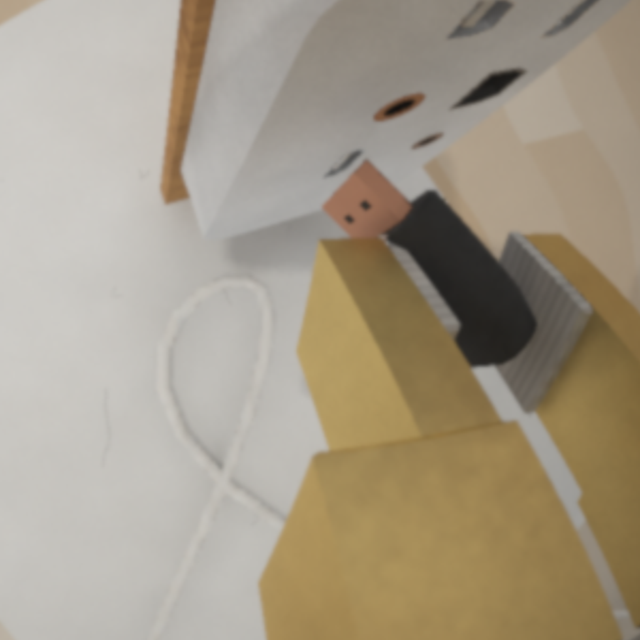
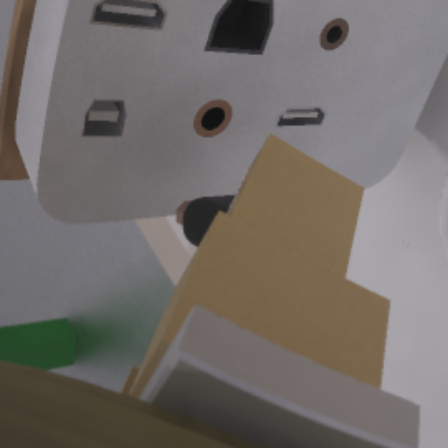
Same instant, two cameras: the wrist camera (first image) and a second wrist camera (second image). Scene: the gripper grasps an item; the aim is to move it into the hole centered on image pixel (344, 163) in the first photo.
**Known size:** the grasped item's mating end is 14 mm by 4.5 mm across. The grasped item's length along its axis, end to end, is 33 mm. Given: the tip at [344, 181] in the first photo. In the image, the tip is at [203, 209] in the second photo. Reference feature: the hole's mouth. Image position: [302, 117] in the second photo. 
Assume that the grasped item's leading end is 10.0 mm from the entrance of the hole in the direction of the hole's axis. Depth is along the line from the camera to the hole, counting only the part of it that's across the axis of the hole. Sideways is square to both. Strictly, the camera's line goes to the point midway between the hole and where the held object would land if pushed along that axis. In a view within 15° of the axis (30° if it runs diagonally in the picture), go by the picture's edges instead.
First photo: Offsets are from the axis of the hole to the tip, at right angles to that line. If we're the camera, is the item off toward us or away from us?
toward us
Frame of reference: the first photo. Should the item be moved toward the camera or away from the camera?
away from the camera
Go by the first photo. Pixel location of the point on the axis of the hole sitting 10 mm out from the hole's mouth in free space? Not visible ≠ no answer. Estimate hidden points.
[362, 208]
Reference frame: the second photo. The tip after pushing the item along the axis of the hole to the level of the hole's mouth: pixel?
[183, 181]
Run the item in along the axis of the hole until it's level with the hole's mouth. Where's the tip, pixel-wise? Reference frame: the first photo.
[318, 119]
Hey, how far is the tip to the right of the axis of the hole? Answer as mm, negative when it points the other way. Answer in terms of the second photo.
-32.0
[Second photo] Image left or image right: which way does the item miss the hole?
Image left
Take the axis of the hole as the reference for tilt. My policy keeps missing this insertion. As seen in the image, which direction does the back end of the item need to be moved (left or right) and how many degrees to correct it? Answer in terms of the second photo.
Left, 18 degrees
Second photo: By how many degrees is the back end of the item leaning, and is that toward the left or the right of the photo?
18°, toward the right.
